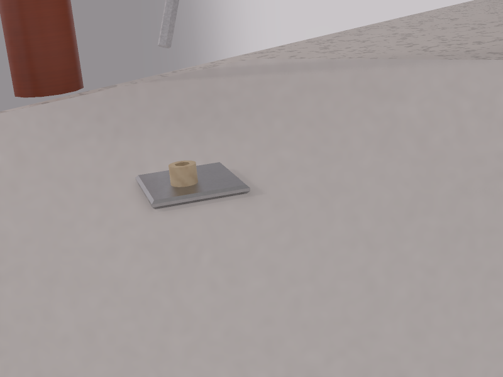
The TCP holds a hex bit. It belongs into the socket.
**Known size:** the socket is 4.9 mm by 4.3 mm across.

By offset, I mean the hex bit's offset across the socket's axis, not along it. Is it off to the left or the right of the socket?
left

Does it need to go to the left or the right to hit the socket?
right

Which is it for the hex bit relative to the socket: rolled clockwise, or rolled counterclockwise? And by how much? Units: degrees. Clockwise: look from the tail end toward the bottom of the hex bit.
Unclear from this view: probably between 4° clockwise and 29° counterclockwise. I'd look again from closer, or from another side.

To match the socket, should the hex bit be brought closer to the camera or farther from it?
Closer

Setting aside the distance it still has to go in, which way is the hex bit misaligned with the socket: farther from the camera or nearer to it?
Farther

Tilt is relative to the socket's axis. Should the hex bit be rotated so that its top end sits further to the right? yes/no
no

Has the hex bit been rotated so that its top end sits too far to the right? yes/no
yes

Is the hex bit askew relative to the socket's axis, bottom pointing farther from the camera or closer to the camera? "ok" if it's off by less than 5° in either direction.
closer
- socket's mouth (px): (182, 164)
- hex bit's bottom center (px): (164, 47)
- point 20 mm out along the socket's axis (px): (174, 99)
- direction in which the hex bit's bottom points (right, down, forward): [-0.17, 0.98, 0.02]
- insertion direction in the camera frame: [0.09, 0.96, 0.28]

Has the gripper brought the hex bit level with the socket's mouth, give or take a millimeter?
no
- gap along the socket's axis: 35.1 mm
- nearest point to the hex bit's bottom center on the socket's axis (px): (168, 48)
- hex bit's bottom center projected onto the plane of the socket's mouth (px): (178, 160)
